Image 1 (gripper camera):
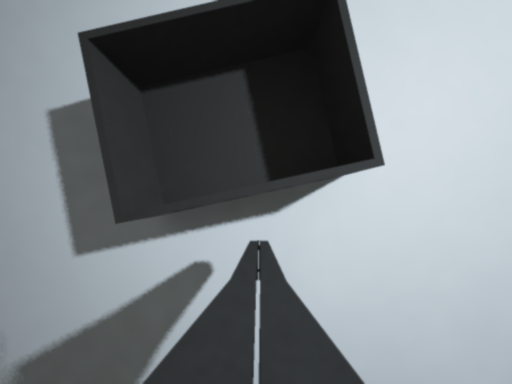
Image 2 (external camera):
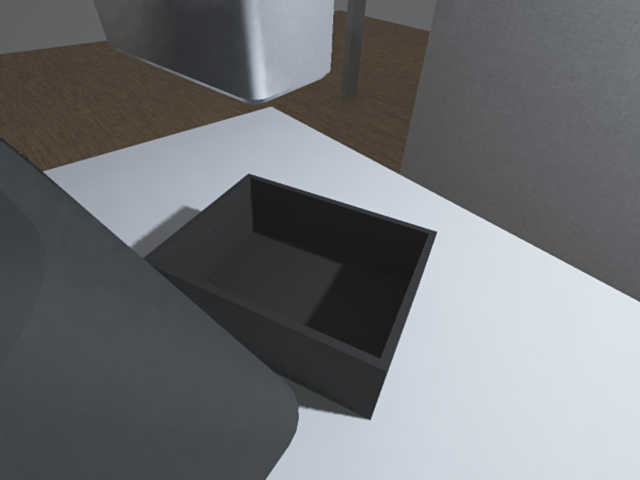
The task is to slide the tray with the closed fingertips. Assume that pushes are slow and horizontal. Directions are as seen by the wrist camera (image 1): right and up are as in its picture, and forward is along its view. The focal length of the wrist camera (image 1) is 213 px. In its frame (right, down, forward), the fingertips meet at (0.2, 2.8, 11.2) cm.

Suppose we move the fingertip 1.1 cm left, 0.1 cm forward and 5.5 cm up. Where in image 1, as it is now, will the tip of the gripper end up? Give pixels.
(238, 142)

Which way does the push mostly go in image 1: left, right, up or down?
up

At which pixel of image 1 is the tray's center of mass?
(235, 120)

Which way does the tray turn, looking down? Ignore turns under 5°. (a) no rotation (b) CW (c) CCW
a

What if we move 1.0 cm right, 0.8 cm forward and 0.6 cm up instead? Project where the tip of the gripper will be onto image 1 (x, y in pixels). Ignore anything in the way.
(276, 232)

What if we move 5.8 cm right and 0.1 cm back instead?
(371, 247)

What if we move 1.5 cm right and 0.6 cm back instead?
(289, 249)

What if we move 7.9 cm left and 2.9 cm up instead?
(108, 191)

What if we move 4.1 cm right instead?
(337, 246)

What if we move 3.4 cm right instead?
(323, 246)
